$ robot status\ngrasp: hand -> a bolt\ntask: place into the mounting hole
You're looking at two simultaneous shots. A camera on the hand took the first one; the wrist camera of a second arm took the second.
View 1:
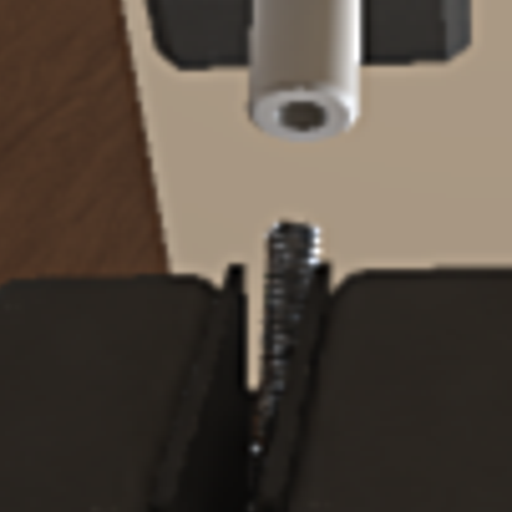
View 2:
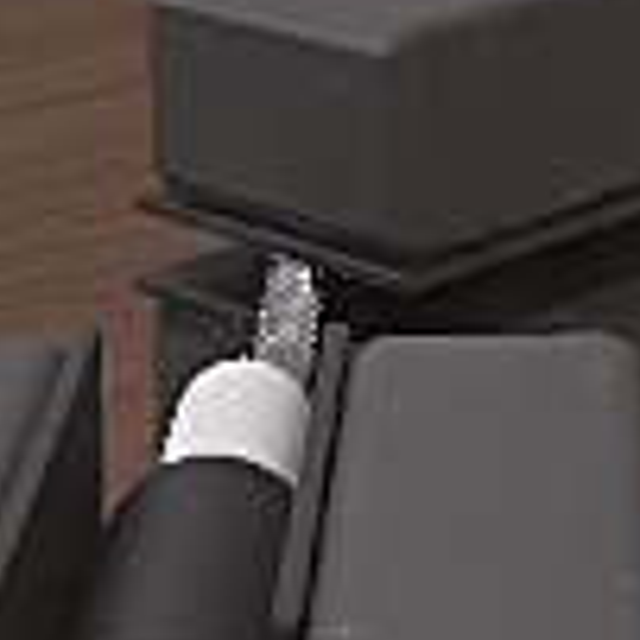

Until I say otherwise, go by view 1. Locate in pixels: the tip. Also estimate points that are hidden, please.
(293, 230)
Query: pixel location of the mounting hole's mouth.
(301, 116)
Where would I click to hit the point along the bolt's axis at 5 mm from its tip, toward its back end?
(289, 316)
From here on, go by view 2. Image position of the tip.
(282, 365)
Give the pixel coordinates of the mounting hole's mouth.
(245, 425)
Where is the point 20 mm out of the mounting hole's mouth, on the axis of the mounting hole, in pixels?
(279, 284)
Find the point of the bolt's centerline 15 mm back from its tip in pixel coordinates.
(295, 267)
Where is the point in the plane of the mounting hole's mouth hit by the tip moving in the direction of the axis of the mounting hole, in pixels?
(268, 425)
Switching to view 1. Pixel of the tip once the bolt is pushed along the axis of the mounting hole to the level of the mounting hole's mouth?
(299, 106)
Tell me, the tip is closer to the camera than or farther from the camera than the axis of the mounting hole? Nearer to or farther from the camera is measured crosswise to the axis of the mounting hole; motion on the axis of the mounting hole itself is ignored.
closer
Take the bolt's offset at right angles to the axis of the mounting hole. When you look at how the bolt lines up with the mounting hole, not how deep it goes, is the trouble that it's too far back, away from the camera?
No
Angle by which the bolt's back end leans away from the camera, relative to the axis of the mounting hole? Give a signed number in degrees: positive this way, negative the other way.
2
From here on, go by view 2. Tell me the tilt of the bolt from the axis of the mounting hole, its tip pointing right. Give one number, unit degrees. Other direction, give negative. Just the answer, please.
2
